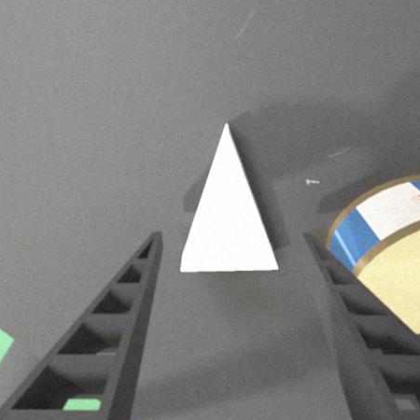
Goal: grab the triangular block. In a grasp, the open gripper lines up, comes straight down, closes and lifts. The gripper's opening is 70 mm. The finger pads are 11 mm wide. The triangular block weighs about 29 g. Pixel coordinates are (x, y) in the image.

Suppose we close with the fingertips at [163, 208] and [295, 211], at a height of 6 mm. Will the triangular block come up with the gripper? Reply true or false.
true
